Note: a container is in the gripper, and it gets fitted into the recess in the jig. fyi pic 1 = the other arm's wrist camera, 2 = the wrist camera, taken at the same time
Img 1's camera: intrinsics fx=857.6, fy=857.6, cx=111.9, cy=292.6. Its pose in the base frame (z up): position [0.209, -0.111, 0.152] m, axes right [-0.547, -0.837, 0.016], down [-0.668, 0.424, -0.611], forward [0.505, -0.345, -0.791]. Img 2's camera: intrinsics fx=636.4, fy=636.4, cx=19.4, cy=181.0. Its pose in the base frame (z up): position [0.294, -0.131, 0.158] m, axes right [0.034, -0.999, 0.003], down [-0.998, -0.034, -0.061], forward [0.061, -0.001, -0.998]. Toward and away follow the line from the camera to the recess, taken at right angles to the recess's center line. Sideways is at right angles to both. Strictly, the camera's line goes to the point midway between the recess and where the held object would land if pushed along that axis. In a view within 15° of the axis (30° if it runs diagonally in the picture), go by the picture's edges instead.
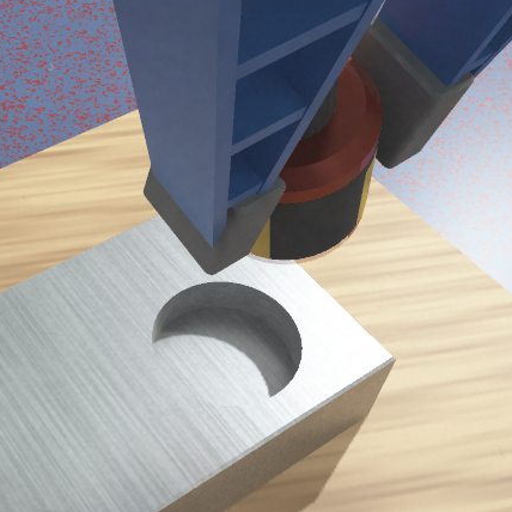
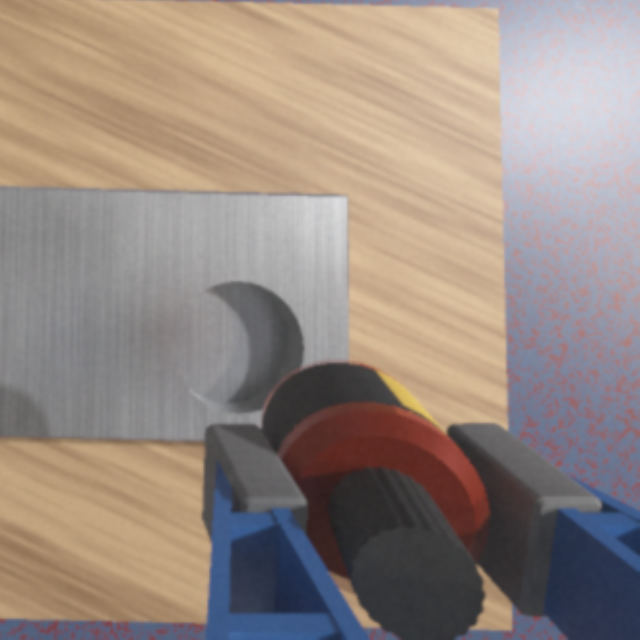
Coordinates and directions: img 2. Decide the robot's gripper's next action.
Tilt the container's back end 13° toward the top of the picture and 12° to the far side, pivoting on its leading end. Shift the container 3.1 mm toward the top of the picture and 3.1 mm to the near side. Then push it straight in.

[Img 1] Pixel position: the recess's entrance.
(226,340)

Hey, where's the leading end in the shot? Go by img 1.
(284,201)

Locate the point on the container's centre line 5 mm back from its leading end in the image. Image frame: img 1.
(285,183)

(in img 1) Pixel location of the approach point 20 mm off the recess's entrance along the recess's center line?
(241,270)

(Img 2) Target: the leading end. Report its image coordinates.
(339,429)

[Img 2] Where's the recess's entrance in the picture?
(238,347)

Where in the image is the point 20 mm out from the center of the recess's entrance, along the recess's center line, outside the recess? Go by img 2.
(278,369)

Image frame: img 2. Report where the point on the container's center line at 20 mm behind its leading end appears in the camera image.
(374,500)

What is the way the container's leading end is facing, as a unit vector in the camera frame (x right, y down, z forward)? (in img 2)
[0.28, -0.03, 0.96]

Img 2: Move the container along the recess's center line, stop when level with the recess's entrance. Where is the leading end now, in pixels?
(244,367)

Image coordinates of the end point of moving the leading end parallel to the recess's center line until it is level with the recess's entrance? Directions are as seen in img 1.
(246,353)
